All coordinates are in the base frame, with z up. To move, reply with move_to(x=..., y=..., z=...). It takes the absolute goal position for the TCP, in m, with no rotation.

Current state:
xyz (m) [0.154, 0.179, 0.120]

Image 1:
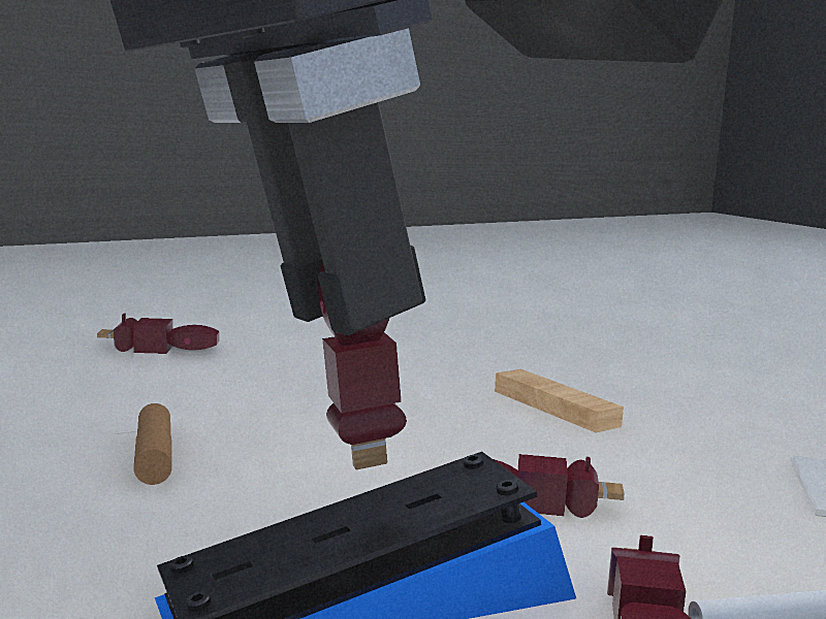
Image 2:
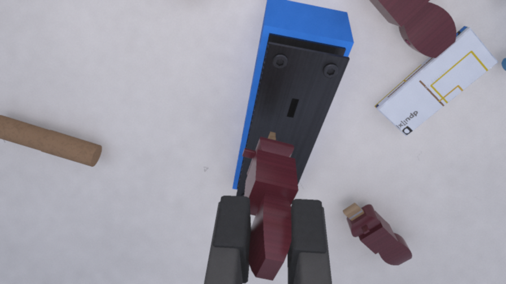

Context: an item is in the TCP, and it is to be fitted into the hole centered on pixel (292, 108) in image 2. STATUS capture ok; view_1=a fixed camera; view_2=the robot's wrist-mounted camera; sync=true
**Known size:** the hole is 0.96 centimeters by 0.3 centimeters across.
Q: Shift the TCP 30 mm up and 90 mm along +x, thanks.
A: move_to(x=0.244, y=0.179, z=0.150)
